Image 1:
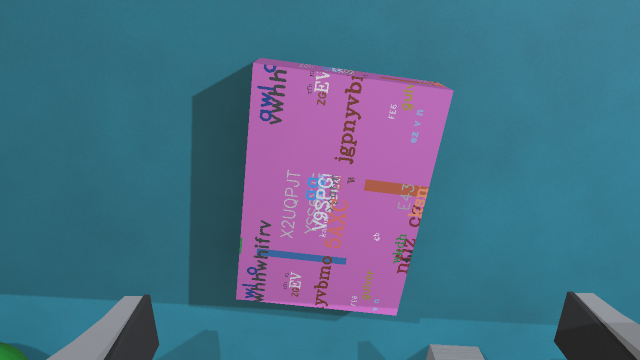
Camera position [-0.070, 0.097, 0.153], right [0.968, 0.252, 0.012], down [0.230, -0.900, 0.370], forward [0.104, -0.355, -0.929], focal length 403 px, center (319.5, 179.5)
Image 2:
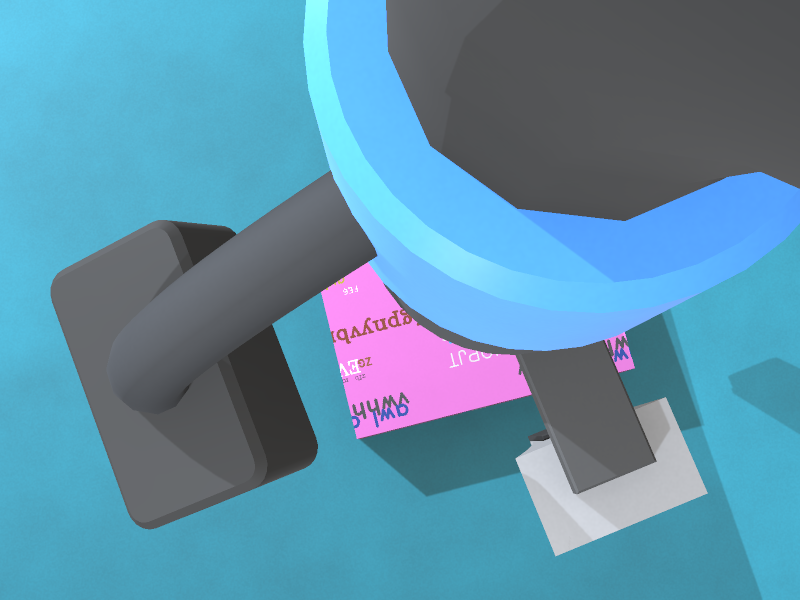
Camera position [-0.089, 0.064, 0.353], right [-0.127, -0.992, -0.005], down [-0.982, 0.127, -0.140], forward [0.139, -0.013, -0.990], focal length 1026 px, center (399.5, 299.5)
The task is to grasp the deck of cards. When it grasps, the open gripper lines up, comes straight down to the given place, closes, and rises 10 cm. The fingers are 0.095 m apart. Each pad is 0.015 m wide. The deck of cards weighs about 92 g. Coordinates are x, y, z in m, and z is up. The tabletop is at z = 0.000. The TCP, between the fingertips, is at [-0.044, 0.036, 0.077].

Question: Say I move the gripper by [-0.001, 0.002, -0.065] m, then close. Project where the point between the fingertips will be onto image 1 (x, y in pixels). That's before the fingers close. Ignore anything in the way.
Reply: [339, 197]

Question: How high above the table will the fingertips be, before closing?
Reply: 0.012 m

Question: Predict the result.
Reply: It's held firmly, and lifts cleanly.

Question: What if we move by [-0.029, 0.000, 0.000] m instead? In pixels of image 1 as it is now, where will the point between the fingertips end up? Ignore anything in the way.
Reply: [237, 292]

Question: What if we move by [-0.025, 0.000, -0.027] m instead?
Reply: [266, 236]

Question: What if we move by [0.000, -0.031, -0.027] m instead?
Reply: [323, 333]

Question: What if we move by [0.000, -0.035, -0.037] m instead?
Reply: [319, 323]

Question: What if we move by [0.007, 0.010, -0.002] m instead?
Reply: [399, 286]

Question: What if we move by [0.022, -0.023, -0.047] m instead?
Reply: [386, 290]
